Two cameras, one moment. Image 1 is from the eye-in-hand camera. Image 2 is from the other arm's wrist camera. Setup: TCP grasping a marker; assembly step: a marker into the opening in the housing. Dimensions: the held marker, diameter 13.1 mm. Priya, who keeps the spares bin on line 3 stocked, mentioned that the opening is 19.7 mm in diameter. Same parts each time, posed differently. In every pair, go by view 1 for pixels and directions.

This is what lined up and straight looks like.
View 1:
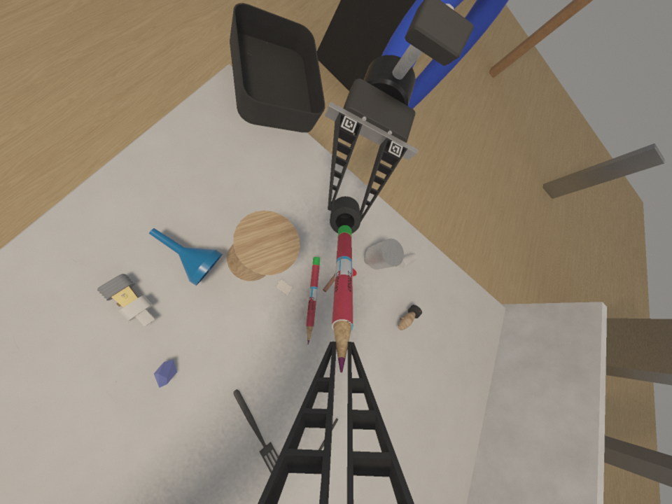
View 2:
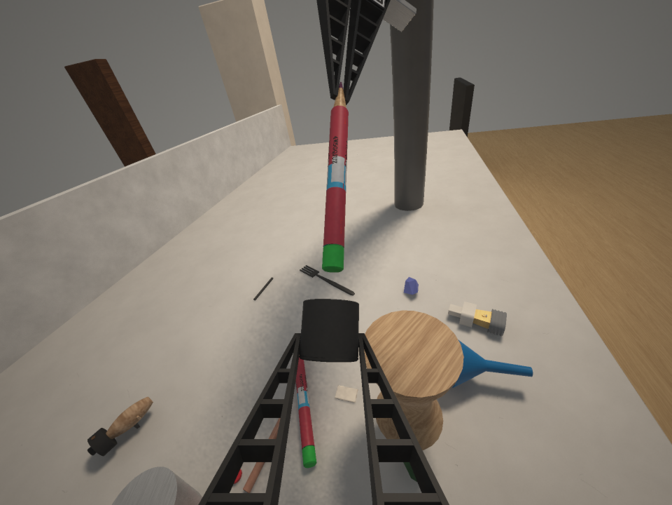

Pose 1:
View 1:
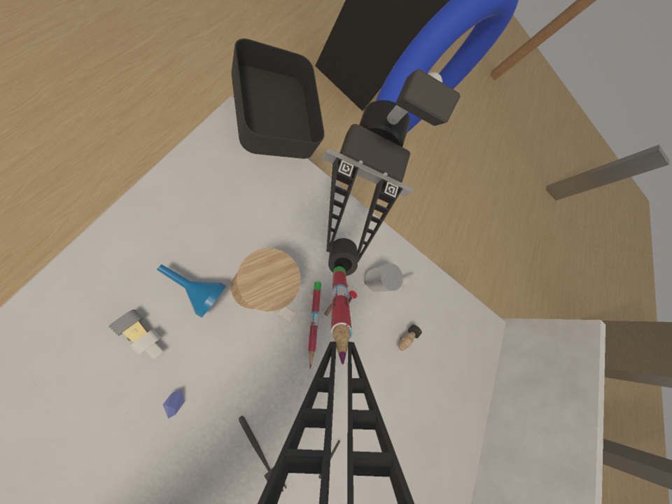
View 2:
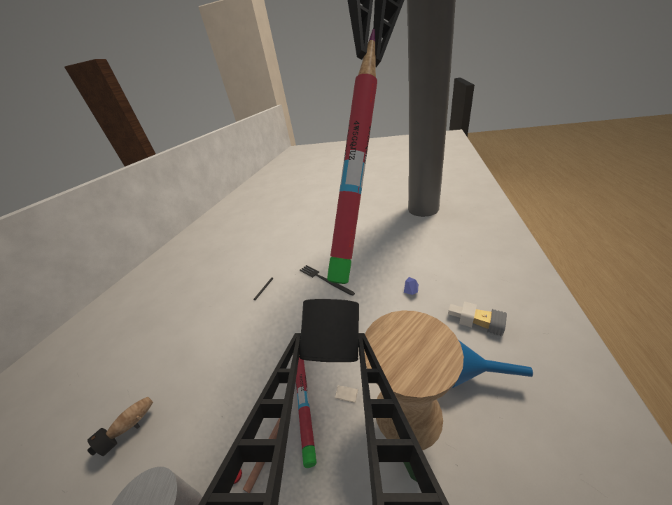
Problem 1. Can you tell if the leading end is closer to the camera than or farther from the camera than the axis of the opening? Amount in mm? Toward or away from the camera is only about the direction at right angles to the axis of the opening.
0 mm
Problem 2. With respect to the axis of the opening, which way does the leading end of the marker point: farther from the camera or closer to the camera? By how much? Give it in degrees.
20 degrees farther
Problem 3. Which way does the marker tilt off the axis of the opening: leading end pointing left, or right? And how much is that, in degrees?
2 degrees left
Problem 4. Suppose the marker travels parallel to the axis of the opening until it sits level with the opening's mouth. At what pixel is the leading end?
(339, 265)
